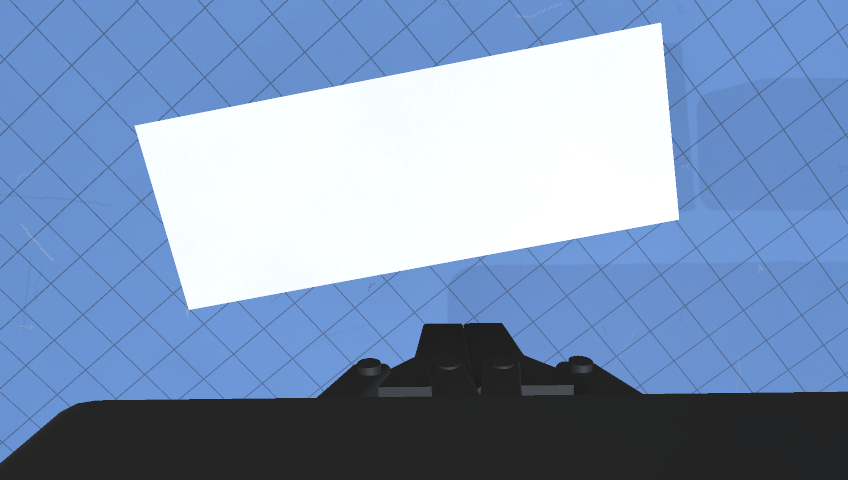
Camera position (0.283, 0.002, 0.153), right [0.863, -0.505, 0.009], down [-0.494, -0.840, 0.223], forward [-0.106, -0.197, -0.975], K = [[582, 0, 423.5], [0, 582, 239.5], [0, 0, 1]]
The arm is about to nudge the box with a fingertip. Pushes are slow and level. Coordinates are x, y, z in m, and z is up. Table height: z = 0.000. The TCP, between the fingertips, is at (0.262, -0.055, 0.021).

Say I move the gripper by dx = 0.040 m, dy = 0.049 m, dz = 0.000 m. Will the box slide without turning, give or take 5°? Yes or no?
No

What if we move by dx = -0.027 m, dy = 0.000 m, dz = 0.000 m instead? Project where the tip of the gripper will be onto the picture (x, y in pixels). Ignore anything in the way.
(367, 409)

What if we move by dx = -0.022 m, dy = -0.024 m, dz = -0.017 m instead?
(433, 435)

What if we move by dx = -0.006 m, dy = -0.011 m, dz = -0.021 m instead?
(460, 368)
